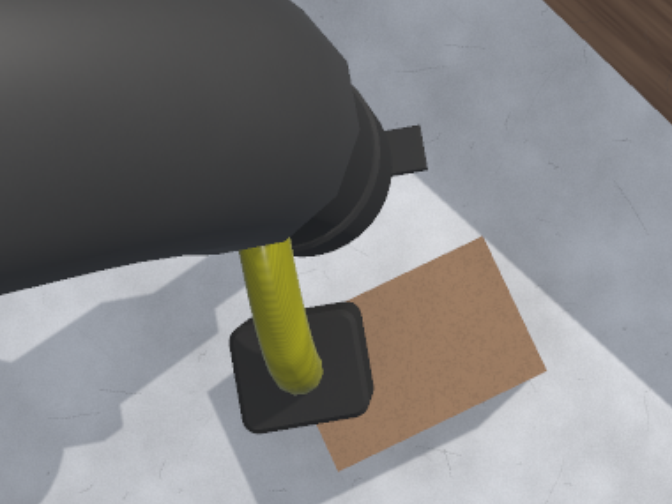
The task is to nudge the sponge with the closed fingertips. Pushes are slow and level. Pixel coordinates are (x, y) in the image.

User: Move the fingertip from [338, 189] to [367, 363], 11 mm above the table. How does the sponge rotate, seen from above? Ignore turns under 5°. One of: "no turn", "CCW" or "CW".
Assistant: CCW
